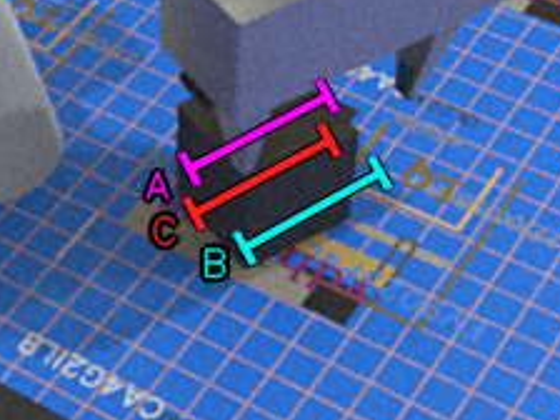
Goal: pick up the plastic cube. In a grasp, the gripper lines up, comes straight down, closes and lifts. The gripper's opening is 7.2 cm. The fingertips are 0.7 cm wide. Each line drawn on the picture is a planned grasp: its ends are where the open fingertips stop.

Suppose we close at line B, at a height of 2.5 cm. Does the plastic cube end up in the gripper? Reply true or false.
true
